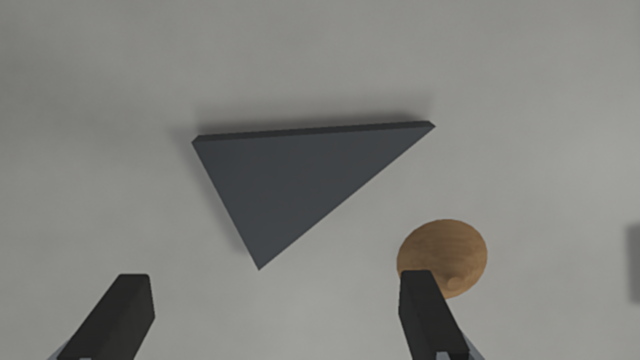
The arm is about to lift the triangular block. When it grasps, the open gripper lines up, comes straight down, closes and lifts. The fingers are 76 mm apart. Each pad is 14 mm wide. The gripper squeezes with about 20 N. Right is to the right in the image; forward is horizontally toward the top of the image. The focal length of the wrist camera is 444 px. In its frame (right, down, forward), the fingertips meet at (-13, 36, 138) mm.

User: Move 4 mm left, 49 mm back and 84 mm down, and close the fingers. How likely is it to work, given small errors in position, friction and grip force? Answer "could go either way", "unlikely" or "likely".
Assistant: unlikely

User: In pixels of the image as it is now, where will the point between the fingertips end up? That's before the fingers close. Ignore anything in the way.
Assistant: (282, 283)

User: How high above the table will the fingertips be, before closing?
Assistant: 7 mm

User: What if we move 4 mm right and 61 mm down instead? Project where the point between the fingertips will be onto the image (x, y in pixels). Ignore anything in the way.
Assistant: (295, 215)

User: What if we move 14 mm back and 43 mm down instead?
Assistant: (284, 264)
